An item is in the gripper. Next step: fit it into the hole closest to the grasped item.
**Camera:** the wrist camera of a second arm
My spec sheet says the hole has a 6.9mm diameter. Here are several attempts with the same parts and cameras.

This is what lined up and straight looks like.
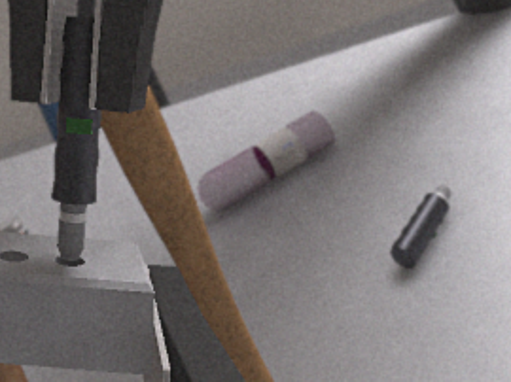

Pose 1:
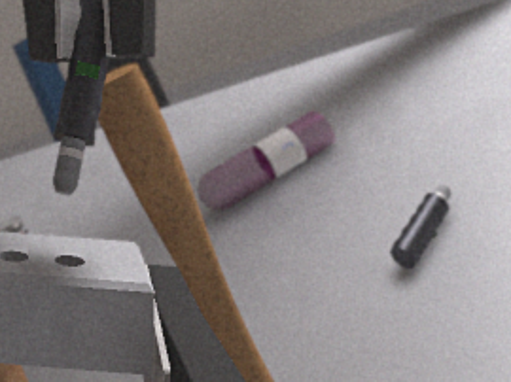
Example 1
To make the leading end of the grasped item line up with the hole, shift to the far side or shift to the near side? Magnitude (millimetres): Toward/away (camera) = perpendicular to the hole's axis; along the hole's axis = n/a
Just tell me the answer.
3 mm to the near side
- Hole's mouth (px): [69, 260]
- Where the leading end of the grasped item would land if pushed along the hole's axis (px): [58, 255]

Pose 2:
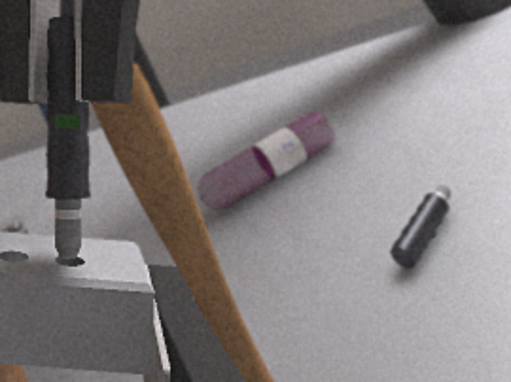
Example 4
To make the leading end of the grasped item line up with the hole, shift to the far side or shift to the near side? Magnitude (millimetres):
0 mm
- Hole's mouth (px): [69, 260]
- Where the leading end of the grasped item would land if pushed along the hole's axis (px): [67, 260]
